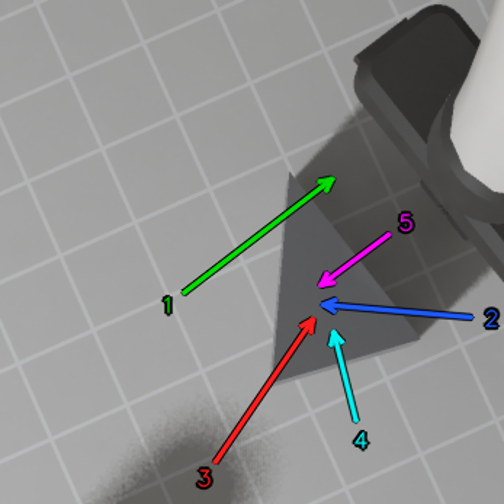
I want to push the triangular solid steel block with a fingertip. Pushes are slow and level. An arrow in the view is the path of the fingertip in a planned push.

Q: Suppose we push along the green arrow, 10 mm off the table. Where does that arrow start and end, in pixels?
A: From (183, 292) to (332, 179)

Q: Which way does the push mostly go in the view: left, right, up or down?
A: right

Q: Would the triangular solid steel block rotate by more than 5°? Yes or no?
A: Yes
